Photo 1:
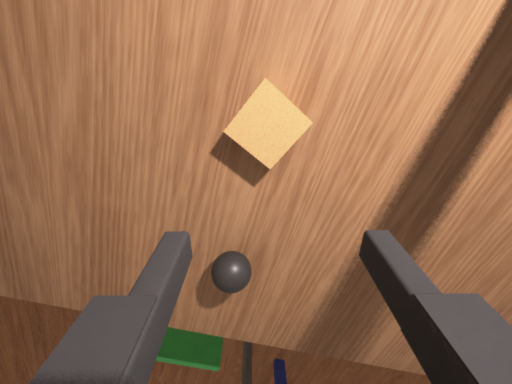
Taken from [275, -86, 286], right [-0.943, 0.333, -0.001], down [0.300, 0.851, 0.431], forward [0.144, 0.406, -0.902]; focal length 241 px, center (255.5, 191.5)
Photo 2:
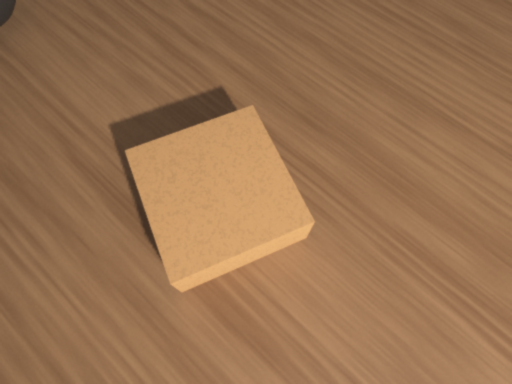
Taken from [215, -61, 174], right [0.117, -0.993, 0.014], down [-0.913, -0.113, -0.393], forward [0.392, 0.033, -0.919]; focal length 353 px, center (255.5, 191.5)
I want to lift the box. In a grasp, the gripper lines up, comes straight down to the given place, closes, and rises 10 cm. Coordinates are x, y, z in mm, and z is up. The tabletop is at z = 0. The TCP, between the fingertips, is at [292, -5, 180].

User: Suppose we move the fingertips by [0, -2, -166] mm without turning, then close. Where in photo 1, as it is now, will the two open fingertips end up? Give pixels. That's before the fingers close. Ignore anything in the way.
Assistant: [225, 153] and [304, 152]

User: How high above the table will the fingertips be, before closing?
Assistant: 14 mm

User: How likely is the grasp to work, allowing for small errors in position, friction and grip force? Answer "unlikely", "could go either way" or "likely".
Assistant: unlikely
